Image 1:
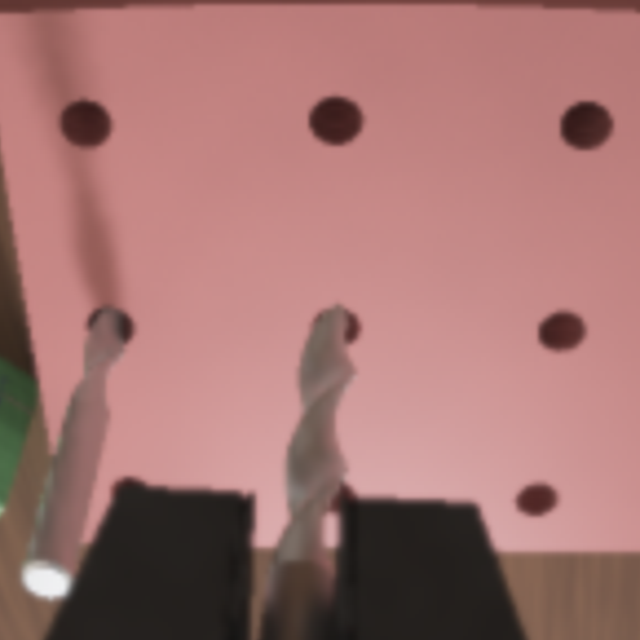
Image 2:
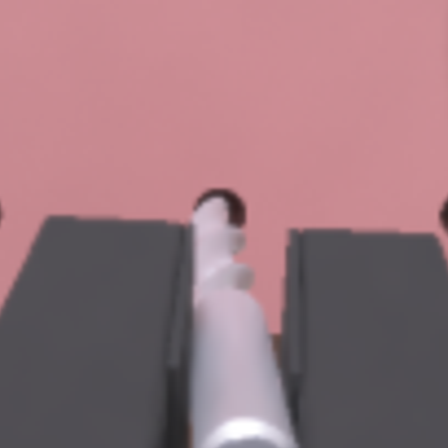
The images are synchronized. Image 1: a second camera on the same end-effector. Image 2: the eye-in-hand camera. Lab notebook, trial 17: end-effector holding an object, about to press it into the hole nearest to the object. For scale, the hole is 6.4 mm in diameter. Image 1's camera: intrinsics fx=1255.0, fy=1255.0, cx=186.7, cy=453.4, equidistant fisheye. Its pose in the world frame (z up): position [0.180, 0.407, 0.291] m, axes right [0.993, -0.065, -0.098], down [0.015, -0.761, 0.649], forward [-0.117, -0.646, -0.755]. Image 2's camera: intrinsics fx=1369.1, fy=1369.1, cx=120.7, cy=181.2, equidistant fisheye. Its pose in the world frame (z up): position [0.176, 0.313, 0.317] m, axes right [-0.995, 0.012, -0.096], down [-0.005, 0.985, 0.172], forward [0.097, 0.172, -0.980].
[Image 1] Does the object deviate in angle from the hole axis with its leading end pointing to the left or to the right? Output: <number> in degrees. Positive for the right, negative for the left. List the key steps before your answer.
Leading end at [333, 325]
30 mm back along its center line: [306, 546]
If it were straight, that would be at [329, 547]
The difference has a component of 22.7 px to the left
At about 12.94 px/mm, that's 22.7 / 12.94 = 1.8 mm
Its back end leans asin(1.8 / 30) = 3° that way, so its leading end points to the right
Answer: 3

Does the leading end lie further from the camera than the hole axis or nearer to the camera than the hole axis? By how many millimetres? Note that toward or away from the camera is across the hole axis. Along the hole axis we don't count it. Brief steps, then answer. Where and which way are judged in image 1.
Leading end at [333, 325], hole at [336, 120]
Gap along the axis ≈ 33.5 mm
Pushed straight in, it lands at [333, 164]
Its miss has a component of 43.8 px further from the camera
Scale that way ≈ 7.64 px/mm
Offset = 43.8 / 7.64 = 5.7 mm
Answer: 5.7 mm further
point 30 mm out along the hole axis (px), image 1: [336, 255]
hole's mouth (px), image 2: [219, 214]
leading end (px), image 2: [213, 224]
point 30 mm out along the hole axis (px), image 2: [211, 275]
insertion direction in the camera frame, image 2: [0.10, -0.17, 0.98]
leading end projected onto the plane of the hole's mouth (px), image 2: [222, 166]
